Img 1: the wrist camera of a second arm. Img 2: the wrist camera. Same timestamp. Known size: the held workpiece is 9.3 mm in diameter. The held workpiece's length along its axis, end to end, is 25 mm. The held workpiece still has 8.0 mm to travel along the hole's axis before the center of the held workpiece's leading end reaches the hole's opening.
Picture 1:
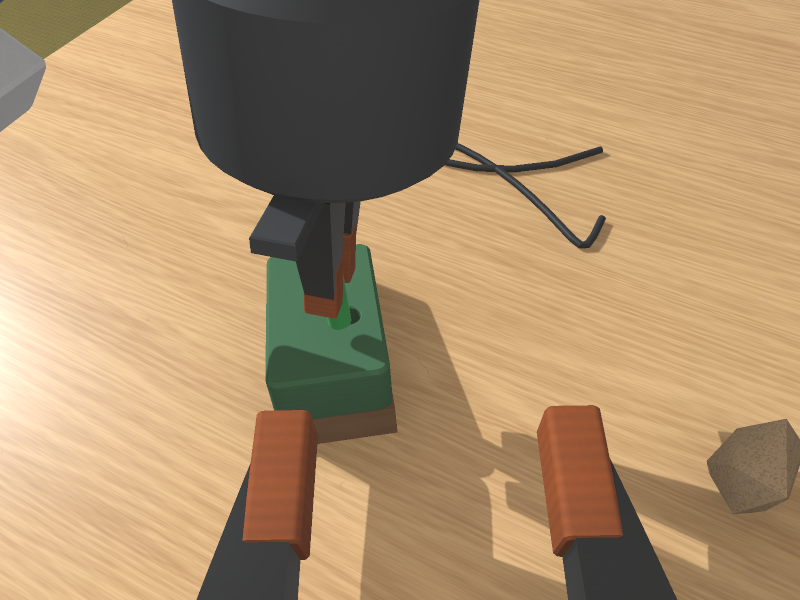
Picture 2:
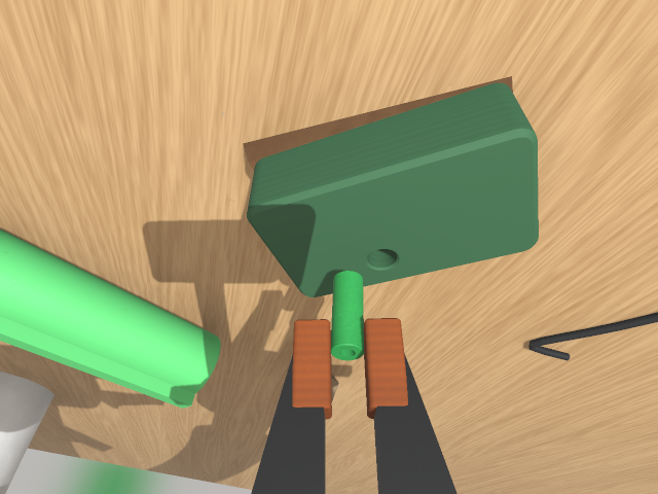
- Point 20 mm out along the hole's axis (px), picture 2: [388, 312]
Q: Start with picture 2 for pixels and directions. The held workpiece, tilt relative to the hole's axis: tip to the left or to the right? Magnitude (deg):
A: 2 degrees right
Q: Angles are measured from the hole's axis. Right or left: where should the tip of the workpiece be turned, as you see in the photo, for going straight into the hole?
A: left
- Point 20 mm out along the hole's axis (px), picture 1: [344, 279]
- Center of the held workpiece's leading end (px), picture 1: [339, 321]
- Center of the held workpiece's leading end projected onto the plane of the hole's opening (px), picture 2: [347, 260]
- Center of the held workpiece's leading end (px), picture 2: [348, 280]
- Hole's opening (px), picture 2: [382, 260]
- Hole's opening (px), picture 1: [349, 315]
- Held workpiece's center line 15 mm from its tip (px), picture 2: [347, 321]
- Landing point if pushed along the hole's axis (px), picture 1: [341, 334]
